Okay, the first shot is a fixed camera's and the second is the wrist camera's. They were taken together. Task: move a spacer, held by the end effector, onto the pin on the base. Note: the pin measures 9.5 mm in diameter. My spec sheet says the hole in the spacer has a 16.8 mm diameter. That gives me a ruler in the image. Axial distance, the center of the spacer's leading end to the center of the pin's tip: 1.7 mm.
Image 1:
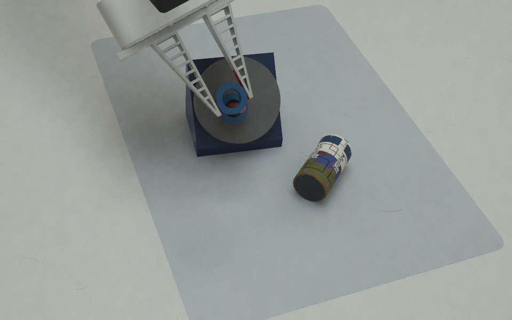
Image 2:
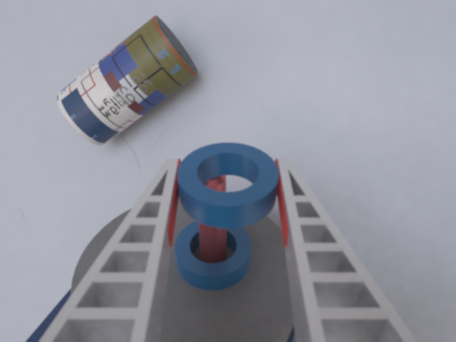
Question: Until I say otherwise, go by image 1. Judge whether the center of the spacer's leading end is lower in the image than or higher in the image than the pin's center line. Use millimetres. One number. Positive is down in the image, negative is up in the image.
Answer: -7.5

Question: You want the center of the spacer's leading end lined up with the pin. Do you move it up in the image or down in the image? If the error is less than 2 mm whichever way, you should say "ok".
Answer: Down
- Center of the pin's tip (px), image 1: (241, 107)
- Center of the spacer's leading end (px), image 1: (229, 98)
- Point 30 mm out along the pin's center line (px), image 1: (248, 106)
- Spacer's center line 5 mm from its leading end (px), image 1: (231, 98)
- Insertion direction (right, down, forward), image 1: [-0.23, -0.05, 0.97]
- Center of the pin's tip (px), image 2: (210, 172)
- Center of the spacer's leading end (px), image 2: (227, 193)
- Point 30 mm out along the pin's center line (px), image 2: (207, 83)
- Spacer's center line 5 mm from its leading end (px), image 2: (227, 180)
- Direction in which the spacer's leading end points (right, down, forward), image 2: [0.00, 0.78, 0.63]
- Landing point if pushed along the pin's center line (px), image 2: (227, 198)
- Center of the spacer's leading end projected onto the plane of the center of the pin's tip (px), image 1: (229, 98)
